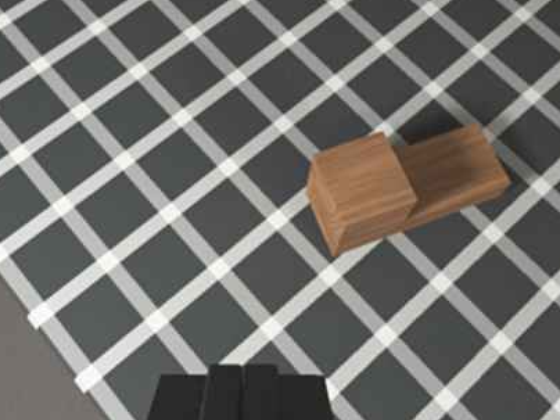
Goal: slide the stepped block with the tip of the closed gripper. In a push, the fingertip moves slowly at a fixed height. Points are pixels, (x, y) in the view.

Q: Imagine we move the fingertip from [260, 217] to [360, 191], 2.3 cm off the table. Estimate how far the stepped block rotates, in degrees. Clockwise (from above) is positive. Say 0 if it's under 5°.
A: 0
